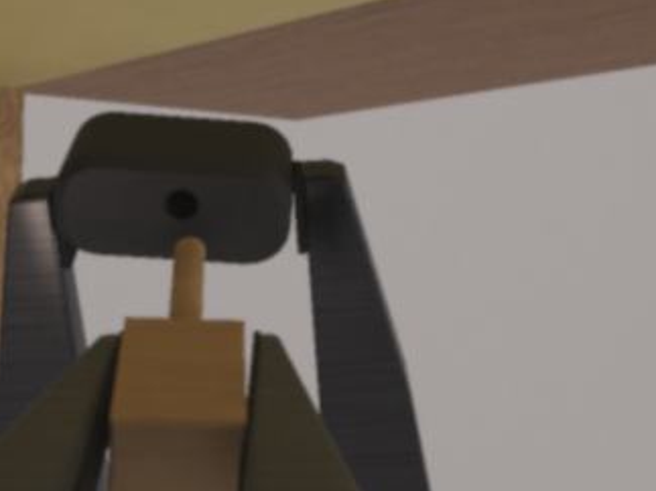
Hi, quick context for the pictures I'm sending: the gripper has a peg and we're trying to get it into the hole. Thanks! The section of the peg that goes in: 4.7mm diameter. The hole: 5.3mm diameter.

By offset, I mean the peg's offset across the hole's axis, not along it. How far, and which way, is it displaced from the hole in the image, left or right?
2.5 mm right
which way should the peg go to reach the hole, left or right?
left
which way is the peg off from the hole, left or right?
right
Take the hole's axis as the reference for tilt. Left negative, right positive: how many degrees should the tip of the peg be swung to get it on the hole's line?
3°
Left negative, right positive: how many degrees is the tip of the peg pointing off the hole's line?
-3°
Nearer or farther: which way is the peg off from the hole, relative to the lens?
Farther
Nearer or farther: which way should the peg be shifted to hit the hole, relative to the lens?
Nearer
